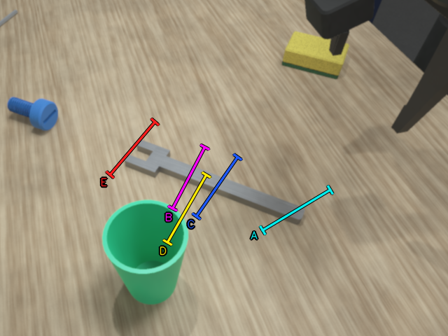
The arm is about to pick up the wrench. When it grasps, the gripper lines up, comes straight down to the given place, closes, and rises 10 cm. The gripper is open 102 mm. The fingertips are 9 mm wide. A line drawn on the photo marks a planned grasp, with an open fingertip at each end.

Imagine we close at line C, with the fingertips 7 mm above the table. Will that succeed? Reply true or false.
true
